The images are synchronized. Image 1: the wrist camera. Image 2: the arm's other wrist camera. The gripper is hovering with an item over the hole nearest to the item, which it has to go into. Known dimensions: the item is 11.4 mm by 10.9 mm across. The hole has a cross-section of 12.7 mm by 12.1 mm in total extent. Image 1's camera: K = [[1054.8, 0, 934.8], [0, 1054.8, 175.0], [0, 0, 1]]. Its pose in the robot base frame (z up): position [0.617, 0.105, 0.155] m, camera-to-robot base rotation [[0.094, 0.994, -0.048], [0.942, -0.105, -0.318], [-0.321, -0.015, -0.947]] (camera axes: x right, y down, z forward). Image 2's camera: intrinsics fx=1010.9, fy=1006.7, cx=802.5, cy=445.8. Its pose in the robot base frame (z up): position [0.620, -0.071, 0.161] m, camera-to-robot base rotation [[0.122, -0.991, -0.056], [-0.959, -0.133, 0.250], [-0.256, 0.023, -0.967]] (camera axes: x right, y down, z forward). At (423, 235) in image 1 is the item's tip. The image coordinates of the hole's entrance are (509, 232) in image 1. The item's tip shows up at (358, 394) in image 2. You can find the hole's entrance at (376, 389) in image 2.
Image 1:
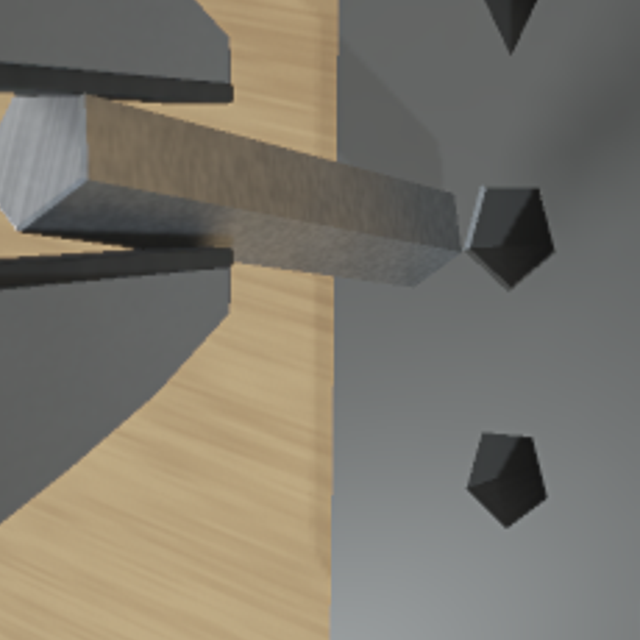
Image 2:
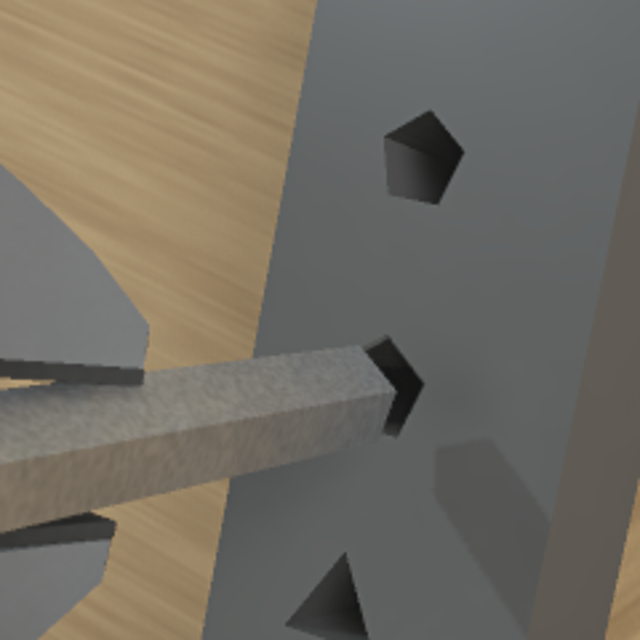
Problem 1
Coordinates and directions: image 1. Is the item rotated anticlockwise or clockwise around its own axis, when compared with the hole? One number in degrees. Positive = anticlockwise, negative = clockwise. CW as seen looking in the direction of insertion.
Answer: 0.0

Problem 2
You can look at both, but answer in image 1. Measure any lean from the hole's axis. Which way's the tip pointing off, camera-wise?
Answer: Away from the camera.

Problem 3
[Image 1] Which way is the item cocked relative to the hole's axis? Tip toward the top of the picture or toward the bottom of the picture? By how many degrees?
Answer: 10.4° down

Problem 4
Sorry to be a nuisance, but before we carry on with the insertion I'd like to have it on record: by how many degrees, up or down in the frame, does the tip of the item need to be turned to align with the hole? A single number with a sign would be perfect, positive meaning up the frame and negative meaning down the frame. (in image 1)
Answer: +10.4°

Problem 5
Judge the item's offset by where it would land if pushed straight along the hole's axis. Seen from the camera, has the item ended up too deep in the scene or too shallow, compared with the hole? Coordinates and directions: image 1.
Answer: Too deep

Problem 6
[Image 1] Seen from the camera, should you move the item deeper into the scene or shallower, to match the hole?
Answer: Shallower
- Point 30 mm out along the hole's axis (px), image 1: (285, 244)
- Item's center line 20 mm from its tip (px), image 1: (278, 205)
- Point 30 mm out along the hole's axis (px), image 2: (175, 379)
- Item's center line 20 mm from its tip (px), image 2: (205, 422)
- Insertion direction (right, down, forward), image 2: [0.26, -0.02, 0.97]
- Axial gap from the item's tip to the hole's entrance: 8.8 mm
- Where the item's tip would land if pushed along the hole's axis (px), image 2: (406, 396)
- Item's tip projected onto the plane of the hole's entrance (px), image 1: (479, 232)

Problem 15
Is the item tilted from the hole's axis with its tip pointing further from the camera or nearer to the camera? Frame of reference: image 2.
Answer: Nearer

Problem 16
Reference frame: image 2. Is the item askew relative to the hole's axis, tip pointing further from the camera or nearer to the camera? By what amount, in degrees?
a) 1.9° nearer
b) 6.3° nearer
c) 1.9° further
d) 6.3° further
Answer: b
